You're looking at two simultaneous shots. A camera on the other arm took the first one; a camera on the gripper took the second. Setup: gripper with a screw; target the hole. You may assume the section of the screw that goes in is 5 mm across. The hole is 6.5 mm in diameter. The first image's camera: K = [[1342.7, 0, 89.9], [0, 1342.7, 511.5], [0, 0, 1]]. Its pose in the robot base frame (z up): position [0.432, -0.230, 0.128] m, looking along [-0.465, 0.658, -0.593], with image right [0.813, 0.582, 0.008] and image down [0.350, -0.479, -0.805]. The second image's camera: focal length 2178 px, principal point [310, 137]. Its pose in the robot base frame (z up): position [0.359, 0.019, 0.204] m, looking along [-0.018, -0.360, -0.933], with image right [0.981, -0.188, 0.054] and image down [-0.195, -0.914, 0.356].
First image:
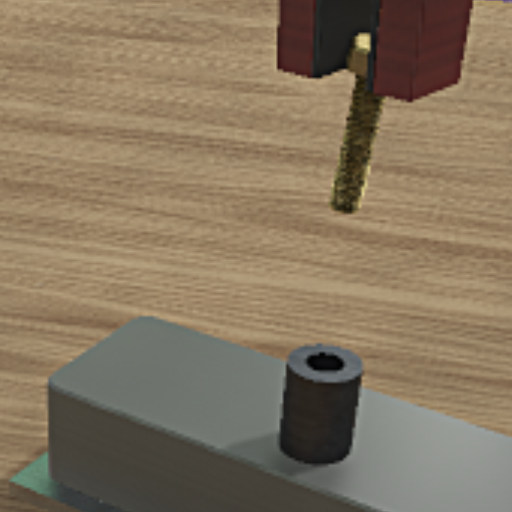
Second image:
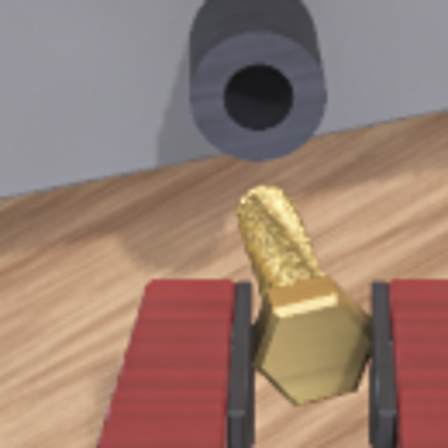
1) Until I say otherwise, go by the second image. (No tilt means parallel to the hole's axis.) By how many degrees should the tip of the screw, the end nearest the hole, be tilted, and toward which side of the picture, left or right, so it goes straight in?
6° to the right
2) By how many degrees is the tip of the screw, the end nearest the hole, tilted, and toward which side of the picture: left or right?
6° to the left
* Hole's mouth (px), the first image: [325, 362]
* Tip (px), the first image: [344, 207]
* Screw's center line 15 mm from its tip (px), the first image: [364, 115]
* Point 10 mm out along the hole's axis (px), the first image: [332, 309]
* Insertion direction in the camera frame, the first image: [-0.01, 0.81, 0.59]
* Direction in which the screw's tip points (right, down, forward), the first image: [-0.08, 0.76, 0.65]
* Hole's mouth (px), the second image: [258, 97]
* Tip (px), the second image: [266, 212]
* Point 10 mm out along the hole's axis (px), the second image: [262, 136]
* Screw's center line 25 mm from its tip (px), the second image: [314, 349]
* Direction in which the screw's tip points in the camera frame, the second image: [-0.15, -0.35, 0.92]
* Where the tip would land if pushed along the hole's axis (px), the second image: [255, 97]
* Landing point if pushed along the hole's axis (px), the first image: [324, 362]
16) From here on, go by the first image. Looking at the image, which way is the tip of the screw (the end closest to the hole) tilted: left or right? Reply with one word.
left
